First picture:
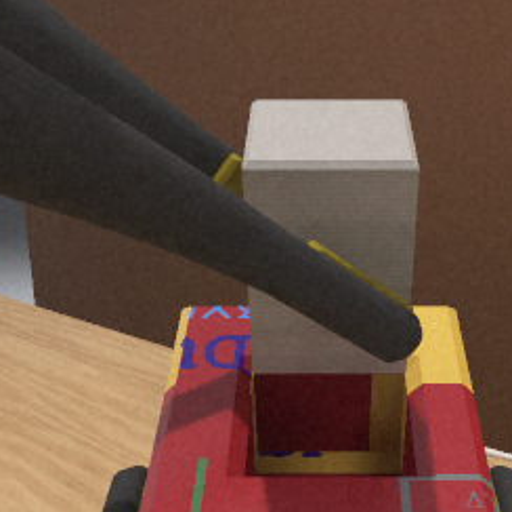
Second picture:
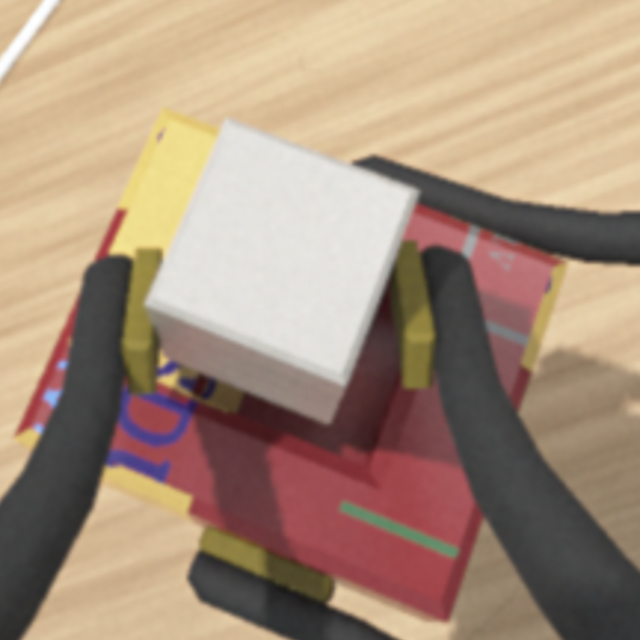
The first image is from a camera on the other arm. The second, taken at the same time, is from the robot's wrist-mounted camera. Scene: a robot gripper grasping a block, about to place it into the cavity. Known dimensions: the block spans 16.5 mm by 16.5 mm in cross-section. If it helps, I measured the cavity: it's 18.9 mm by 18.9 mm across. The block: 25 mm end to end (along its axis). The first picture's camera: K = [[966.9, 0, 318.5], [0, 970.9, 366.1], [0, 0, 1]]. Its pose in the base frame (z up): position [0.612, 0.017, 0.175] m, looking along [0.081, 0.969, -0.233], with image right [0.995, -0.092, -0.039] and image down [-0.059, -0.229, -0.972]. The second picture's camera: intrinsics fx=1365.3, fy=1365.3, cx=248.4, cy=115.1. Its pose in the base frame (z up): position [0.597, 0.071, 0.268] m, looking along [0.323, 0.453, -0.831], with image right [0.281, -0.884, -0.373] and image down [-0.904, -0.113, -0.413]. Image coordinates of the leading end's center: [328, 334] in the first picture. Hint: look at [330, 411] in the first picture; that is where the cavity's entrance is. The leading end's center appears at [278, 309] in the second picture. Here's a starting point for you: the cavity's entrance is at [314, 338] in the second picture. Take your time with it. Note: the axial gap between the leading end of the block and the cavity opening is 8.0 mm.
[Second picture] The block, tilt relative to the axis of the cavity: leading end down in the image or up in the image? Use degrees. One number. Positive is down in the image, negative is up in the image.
0
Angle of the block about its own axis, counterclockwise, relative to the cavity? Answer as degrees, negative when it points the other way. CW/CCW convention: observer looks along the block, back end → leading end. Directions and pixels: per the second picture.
0
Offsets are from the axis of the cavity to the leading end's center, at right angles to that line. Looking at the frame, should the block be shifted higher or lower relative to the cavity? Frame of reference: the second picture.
Lower
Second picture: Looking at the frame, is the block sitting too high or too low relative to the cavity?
Too high
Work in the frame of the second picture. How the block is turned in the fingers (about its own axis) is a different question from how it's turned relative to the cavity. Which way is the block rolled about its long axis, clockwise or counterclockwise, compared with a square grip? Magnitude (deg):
clockwise, 23 degrees
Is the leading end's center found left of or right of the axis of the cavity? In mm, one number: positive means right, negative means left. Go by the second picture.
-3.7
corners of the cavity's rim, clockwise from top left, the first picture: [253, 363], [405, 363], [418, 466], [243, 466]
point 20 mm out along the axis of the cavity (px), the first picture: [331, 259]
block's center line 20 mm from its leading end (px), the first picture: [329, 171]
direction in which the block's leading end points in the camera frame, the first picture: [0.00, 0.81, 0.59]
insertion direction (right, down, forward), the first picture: [0.00, 0.81, 0.59]
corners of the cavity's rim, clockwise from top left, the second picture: [261, 219], [435, 287], [370, 466], [189, 391]
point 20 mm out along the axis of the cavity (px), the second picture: [324, 296]
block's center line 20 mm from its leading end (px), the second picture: [283, 259]
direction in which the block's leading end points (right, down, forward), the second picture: [0.00, 0.34, 0.94]
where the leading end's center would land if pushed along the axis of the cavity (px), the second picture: [277, 326]
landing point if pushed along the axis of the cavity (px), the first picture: [328, 390]
